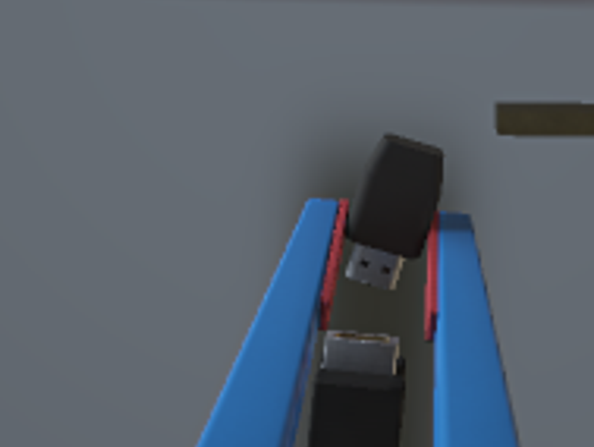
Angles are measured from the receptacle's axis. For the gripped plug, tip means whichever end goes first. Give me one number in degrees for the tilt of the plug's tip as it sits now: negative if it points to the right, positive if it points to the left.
+11.6°

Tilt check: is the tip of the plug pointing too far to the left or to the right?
left

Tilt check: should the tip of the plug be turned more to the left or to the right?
right

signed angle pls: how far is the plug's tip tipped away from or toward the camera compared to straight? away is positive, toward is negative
+8.3°

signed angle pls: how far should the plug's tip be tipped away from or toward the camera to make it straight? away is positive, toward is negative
-8.3°
